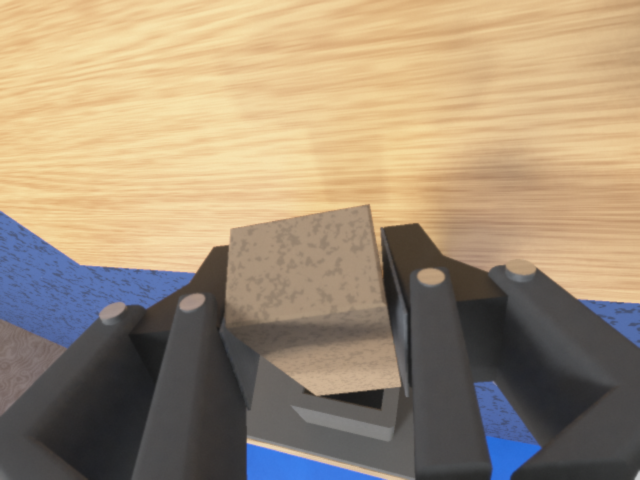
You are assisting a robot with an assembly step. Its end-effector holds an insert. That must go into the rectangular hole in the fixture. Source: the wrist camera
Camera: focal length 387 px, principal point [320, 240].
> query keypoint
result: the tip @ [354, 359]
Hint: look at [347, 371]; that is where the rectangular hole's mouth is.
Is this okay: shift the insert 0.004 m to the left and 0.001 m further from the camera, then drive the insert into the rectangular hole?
No. Tilt the insert's tail end 5° to the right and 3° further from the camera, pivoting on its tip. Roll it 16° clockwise, as seen from its tail end. Then make that move, and slide it straight in.
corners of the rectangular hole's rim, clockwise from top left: [316, 337], [389, 350], [381, 409], [303, 392]
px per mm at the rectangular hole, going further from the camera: 2.6
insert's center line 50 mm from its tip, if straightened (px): [343, 298]
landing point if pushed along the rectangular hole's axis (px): [357, 372]
